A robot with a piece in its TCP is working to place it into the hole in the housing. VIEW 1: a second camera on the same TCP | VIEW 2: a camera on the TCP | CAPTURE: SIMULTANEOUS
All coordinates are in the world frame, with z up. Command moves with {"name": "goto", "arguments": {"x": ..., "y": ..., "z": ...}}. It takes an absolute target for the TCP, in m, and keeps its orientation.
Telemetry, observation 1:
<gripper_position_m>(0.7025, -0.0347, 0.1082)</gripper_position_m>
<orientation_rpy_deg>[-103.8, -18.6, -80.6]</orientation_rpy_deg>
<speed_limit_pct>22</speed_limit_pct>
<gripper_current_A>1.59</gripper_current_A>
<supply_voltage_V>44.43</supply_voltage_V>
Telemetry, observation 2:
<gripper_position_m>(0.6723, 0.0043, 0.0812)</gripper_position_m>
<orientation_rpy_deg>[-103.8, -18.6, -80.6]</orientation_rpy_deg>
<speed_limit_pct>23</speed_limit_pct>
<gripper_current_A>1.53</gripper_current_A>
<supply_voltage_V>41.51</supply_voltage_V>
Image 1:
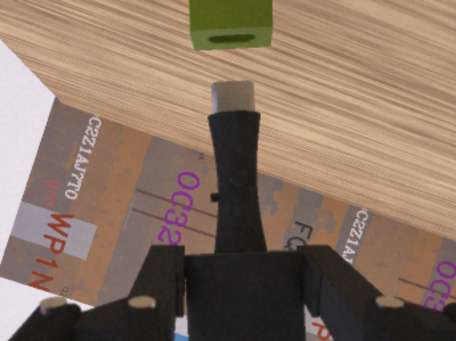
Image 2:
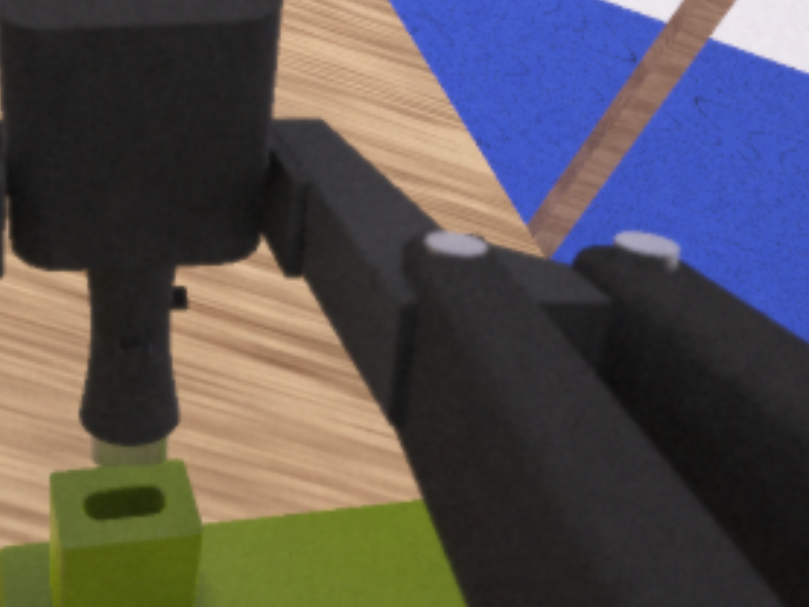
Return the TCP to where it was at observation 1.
{"name": "goto", "arguments": {"x": 0.7025, "y": -0.0347, "z": 0.1082}}
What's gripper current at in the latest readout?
1.53 A
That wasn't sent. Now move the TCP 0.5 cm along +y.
{"name": "goto", "arguments": {"x": 0.6723, "y": 0.0093, "z": 0.0812}}
